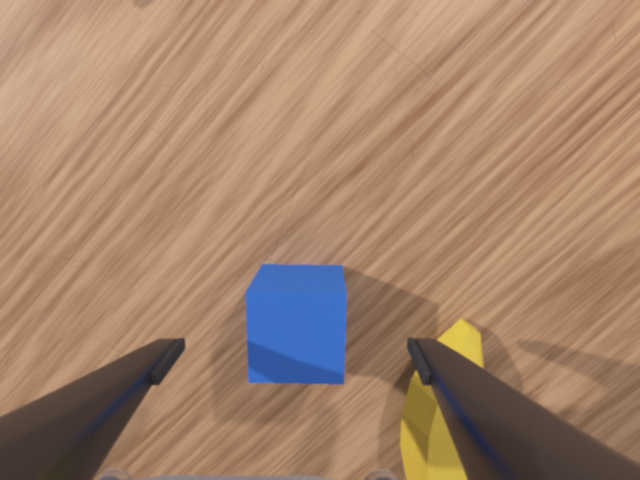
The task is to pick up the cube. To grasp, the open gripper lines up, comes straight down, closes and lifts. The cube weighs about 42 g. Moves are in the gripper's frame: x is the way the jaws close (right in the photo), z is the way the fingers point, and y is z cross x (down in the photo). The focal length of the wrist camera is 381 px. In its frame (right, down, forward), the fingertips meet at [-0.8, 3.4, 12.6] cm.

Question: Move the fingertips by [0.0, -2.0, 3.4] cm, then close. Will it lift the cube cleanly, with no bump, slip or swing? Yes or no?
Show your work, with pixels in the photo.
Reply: Open fingertips: [211, 257] and [391, 256]
Their height above the table: 1.5 cm
Way in: clear.
Between the pads: nothing. They close 0.5 cm to the side of it.
Answer: No

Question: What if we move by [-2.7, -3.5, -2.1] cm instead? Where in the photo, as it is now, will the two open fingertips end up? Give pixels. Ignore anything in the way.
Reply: [43, 257] and [324, 255]

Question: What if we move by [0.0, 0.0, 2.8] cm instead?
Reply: [210, 308] and [392, 308]
